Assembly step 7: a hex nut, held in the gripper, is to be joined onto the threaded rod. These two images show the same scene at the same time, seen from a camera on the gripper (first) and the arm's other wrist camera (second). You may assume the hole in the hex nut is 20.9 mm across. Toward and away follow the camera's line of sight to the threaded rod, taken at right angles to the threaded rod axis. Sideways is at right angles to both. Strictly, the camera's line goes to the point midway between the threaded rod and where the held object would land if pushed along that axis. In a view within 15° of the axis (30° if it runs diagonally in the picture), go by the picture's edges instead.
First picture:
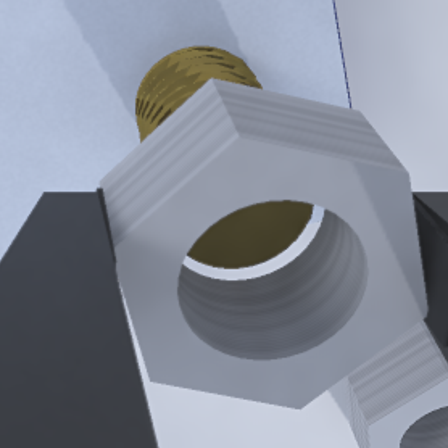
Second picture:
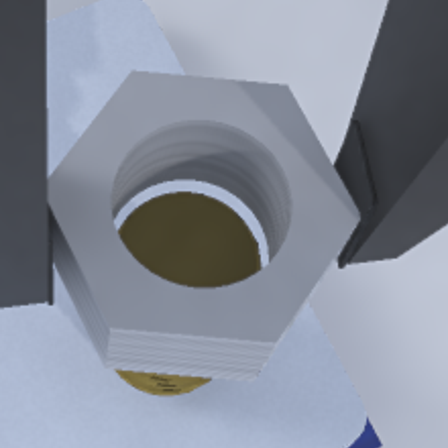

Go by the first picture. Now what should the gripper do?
It's lined up and straight, so slide it straight on.
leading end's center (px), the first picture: [241, 209]
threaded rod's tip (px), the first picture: [239, 206]
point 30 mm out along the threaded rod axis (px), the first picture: [298, 349]
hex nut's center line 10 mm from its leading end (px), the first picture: [258, 250]
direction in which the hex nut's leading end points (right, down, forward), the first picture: [0.00, -0.46, 0.89]
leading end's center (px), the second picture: [187, 255]
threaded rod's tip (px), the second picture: [186, 258]
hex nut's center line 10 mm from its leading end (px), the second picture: [195, 225]
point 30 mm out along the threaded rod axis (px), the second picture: [213, 158]
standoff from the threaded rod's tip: 1.1 mm
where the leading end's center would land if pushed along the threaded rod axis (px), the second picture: [186, 257]
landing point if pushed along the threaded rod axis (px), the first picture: [239, 205]
